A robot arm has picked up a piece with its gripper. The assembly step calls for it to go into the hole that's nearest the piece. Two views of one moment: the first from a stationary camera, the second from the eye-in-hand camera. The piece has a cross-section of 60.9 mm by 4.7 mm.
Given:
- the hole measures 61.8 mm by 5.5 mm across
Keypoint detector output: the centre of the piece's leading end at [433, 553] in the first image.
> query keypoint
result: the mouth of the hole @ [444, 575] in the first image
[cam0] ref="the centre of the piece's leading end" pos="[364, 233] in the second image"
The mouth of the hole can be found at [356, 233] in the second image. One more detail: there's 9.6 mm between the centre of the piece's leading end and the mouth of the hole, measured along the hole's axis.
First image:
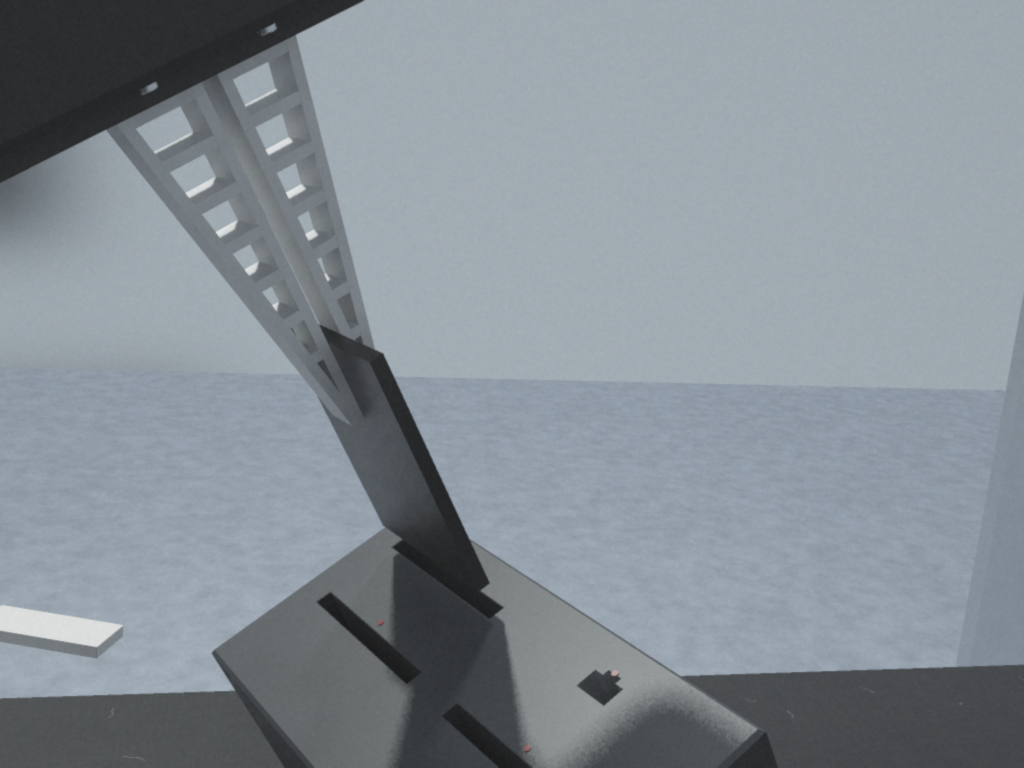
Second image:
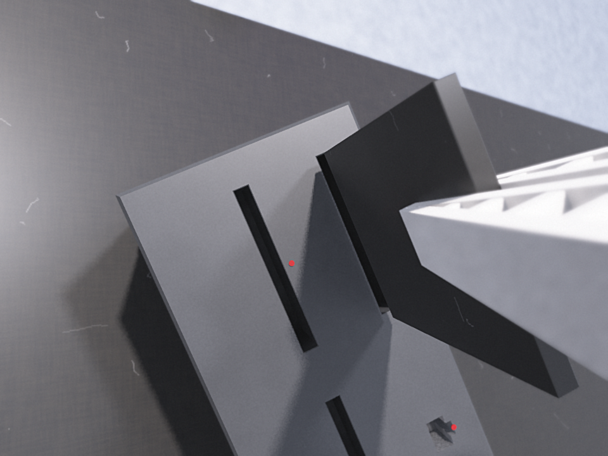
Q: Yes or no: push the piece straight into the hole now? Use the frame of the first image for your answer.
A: Yes. It's lined up and straight, so push it straight in.
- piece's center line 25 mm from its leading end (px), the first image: [404, 492]
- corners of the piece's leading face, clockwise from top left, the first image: [383, 526], [394, 518], [490, 583], [478, 592]
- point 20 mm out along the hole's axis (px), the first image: [421, 529]
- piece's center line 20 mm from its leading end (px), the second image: [384, 234]
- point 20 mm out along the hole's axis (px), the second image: [374, 234]
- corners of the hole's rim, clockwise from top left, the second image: [316, 156], [330, 150], [395, 308], [382, 314]
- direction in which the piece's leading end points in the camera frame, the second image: [-0.18, 0.00, 0.98]
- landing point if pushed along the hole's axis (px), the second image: [356, 233]
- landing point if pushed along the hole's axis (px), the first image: [444, 575]
